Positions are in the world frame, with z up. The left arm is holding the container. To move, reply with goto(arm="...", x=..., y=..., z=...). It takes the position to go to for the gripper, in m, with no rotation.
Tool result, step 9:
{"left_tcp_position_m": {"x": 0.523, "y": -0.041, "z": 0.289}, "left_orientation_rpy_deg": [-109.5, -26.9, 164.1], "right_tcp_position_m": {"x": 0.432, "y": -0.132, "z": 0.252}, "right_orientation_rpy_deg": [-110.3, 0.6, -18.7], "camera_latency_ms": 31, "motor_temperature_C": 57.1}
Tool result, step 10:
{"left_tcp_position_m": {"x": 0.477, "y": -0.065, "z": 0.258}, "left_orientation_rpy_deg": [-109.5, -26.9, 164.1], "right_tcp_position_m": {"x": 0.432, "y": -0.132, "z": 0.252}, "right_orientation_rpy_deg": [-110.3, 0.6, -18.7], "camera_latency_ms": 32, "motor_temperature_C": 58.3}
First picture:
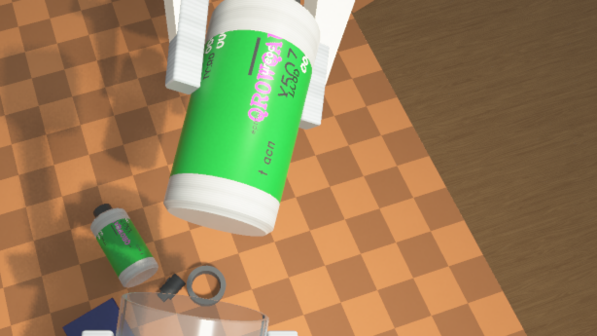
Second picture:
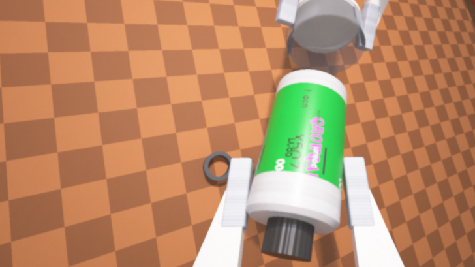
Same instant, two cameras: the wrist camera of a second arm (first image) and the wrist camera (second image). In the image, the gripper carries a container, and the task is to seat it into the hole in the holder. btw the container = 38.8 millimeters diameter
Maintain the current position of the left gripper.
goto(arm="left", x=0.477, y=-0.065, z=0.258)
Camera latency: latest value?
32 ms
